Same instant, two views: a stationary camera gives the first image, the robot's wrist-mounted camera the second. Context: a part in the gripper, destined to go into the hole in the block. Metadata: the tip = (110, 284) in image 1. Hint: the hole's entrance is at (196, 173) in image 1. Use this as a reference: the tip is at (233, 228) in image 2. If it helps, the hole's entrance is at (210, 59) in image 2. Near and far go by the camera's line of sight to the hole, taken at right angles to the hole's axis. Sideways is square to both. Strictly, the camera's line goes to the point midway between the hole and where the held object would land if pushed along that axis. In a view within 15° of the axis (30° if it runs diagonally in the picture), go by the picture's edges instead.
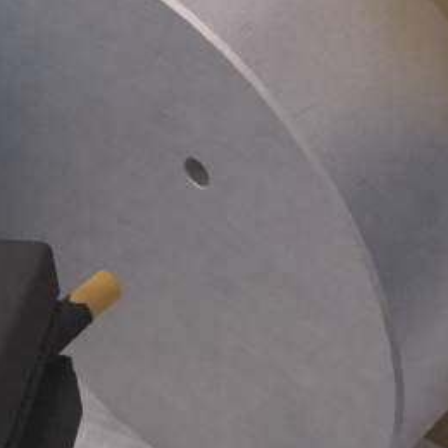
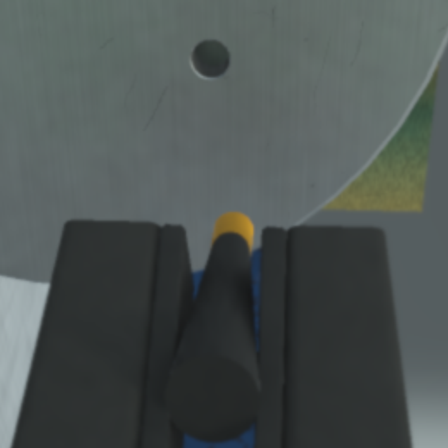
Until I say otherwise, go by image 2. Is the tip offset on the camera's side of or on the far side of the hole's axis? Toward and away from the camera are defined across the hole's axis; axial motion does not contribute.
Far side
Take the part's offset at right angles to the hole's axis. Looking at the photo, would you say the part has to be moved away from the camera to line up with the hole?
No
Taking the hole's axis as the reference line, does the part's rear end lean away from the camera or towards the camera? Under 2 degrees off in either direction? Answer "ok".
ok
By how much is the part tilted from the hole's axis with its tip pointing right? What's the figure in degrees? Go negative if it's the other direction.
0
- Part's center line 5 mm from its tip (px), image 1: (81, 307)
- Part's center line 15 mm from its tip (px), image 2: (224, 303)
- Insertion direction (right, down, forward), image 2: [0.04, -0.54, 0.84]
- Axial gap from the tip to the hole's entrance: 26 mm
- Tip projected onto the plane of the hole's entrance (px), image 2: (244, 136)
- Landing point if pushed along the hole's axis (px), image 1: (246, 175)
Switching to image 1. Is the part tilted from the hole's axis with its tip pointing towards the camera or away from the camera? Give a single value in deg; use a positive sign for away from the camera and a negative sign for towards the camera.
0
